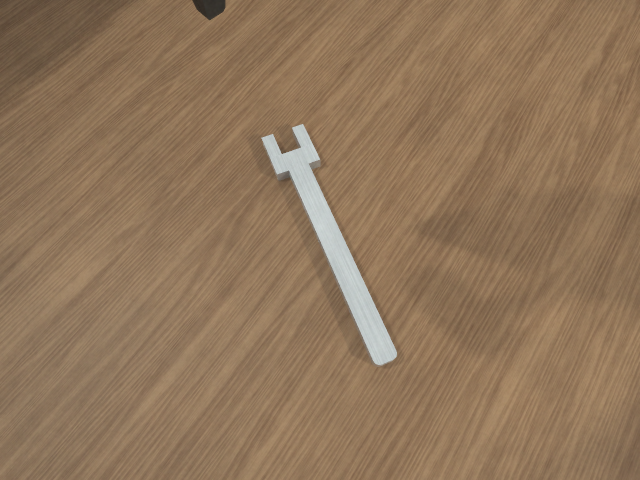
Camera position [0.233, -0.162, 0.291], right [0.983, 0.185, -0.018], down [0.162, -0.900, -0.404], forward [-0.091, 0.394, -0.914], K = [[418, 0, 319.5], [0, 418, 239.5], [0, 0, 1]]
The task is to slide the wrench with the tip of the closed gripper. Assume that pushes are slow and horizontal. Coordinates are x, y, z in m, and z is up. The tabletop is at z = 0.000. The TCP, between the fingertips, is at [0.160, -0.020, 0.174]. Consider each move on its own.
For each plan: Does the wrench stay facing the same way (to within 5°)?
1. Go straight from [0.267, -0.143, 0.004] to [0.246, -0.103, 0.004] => Yes
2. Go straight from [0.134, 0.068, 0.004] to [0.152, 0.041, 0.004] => Yes
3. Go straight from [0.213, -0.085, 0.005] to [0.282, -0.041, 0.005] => No
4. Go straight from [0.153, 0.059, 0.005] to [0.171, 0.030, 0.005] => Yes
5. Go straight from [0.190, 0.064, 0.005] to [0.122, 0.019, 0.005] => No
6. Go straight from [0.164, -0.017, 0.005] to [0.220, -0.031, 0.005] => Yes
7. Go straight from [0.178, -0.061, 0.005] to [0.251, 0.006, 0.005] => No
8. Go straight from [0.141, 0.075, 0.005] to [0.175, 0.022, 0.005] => Yes
